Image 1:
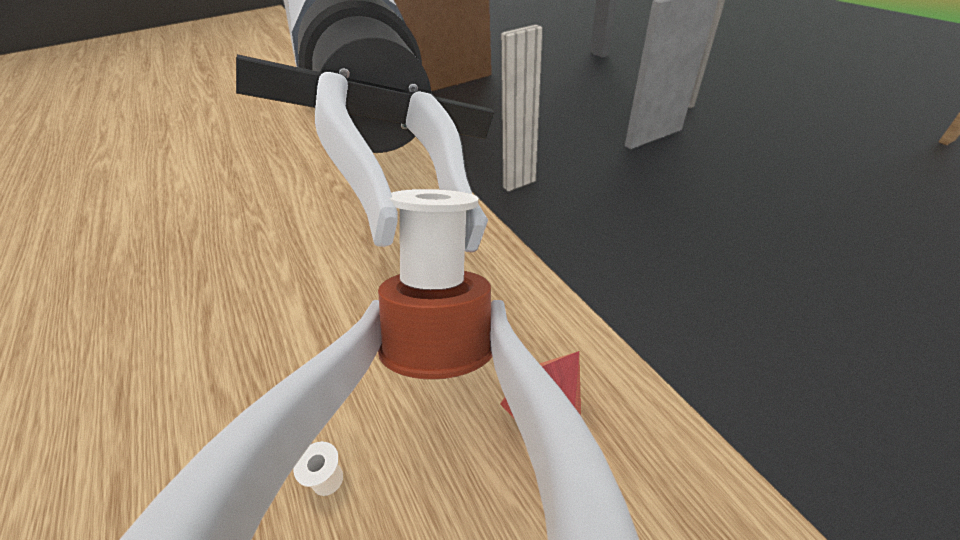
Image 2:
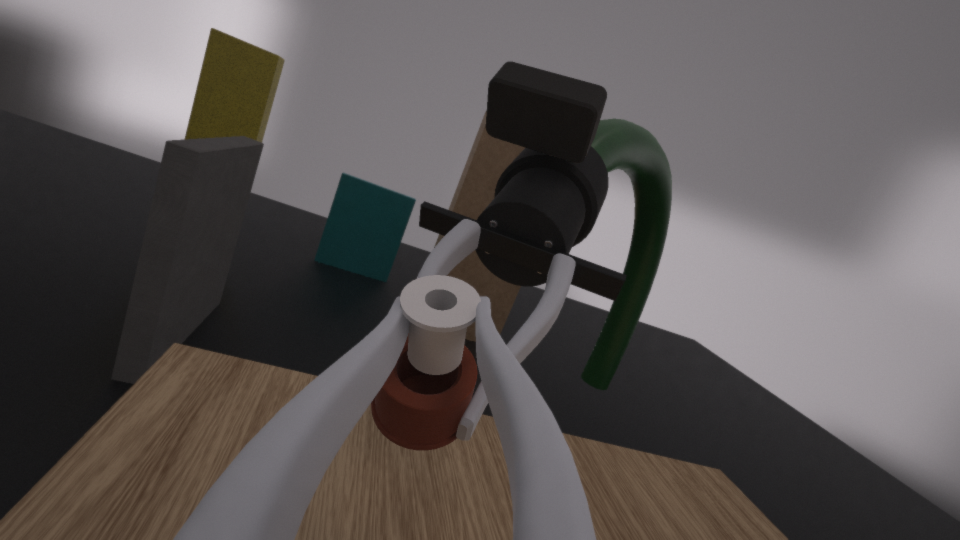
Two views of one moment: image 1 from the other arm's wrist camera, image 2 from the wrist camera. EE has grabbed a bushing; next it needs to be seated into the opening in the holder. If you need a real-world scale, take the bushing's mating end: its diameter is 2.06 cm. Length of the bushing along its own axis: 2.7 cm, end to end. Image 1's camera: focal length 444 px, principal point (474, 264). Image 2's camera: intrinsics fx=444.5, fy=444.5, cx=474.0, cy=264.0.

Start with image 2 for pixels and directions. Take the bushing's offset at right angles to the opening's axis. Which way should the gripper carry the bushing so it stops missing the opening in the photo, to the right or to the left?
It should carry it to the left.
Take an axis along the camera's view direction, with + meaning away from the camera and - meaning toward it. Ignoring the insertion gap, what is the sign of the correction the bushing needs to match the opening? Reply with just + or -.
-
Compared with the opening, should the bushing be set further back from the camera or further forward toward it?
Further forward
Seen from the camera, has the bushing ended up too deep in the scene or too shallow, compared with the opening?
Too deep
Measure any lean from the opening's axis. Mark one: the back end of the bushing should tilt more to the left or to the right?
right
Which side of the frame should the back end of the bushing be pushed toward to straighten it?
Right
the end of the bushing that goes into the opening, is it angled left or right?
right
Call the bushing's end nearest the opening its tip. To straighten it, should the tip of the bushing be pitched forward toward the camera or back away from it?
The tip should be pitched back away from the camera.
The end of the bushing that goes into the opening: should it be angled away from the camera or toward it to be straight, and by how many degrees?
Away from the camera, 2°
